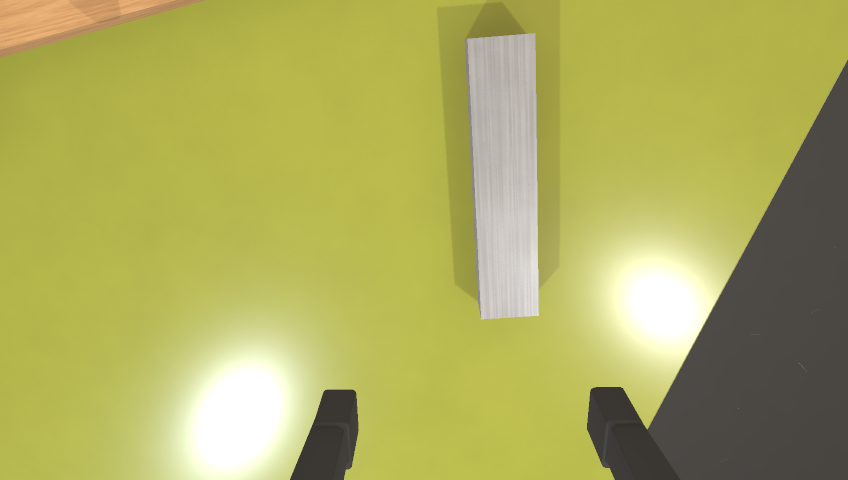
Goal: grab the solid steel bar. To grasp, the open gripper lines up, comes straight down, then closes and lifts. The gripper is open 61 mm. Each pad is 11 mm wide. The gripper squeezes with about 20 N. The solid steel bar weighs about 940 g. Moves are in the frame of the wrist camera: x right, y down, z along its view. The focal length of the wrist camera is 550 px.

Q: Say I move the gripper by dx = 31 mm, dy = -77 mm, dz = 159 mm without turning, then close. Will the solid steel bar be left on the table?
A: No.
